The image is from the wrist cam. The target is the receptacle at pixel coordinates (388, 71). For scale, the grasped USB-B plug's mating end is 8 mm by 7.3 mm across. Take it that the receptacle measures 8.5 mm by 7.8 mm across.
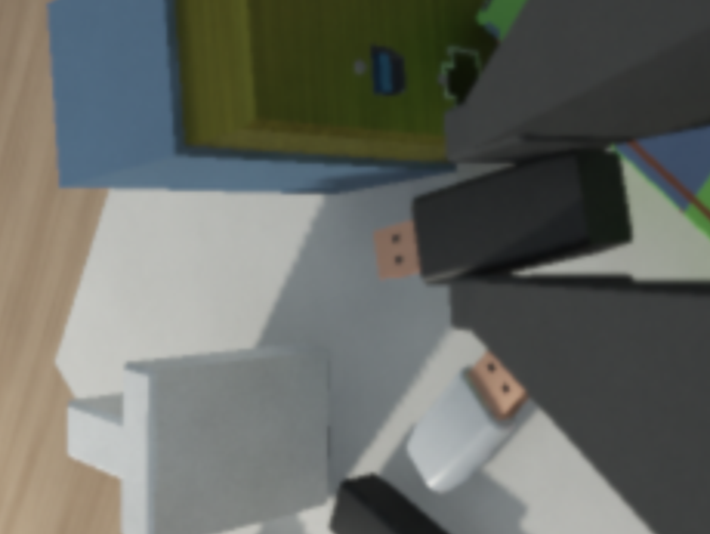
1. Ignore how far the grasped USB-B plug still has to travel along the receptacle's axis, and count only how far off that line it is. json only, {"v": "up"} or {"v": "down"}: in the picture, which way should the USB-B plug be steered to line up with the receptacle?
{"v": "up"}

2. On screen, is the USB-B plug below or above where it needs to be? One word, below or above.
below

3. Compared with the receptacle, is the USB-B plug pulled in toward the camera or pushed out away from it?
Pulled in

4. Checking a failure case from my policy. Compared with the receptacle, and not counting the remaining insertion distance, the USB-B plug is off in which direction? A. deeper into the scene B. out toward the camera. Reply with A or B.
B

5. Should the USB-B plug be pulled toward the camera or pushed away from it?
pushed

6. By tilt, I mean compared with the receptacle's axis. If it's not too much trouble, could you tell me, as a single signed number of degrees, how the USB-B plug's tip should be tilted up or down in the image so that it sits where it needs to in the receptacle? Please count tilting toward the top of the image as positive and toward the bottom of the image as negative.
+6°

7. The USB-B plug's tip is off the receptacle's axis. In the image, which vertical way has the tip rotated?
Down
